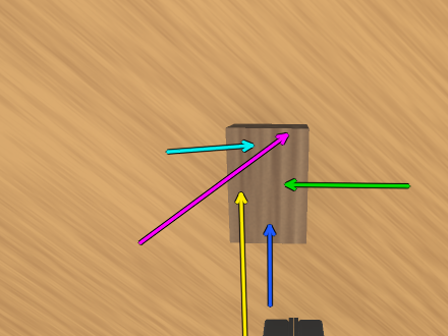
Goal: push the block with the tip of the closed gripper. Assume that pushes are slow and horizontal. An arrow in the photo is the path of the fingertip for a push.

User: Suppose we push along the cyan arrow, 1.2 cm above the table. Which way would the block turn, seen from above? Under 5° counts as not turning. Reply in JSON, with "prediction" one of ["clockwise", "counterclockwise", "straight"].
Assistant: {"prediction": "clockwise"}
